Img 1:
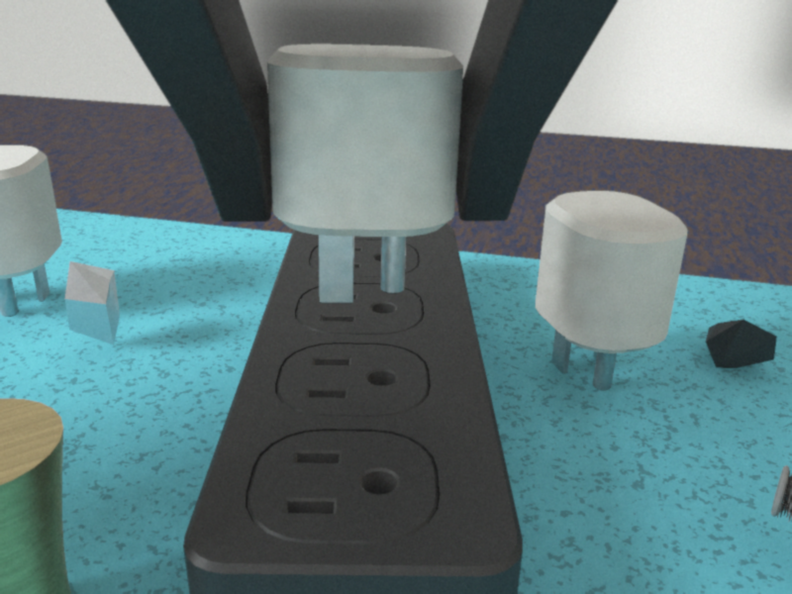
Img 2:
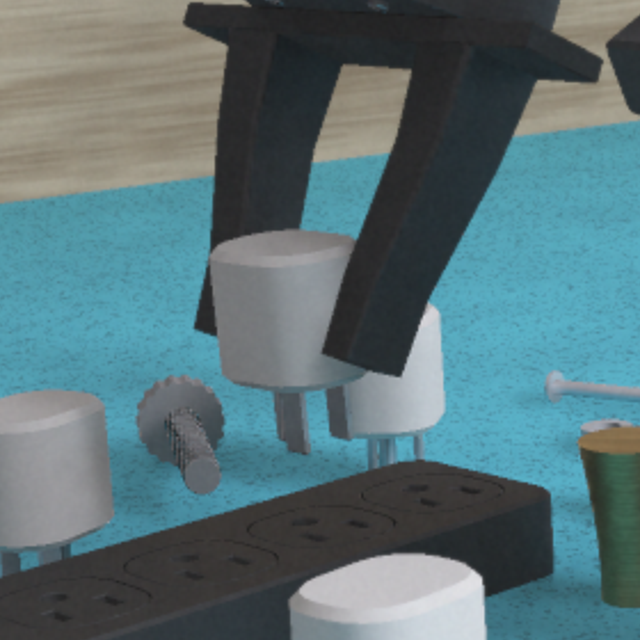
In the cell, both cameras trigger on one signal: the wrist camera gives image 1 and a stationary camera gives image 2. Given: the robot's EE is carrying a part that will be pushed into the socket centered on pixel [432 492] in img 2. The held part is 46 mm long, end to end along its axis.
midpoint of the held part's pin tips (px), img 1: [363, 290]
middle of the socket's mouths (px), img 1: [344, 480]
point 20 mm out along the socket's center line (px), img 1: [343, 378]
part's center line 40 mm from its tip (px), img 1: [365, 83]
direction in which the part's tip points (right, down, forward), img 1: [-0.03, 0.92, 0.39]
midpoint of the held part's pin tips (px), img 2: [305, 442]
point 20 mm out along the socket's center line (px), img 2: [427, 409]
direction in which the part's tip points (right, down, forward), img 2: [0.08, 0.97, 0.23]
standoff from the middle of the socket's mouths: 19 mm
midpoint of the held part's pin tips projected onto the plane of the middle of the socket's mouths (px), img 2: [311, 526]
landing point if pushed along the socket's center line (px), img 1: [362, 373]
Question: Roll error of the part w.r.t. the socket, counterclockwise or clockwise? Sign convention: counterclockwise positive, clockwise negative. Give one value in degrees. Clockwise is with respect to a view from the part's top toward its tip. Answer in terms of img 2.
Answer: 2
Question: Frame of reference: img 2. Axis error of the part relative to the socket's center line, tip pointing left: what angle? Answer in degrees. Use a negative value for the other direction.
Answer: -2
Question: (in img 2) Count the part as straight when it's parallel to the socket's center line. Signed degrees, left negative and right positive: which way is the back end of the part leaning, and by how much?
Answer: -2°
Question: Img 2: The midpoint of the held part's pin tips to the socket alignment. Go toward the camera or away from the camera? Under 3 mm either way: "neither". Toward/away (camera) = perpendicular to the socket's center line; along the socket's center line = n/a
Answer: away
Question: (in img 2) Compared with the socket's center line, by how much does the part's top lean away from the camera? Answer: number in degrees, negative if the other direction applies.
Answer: -1
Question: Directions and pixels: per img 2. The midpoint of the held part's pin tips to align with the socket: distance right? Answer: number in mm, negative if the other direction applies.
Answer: 28
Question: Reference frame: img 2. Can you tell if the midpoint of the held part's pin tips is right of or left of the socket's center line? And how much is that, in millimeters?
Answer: left, 28 mm
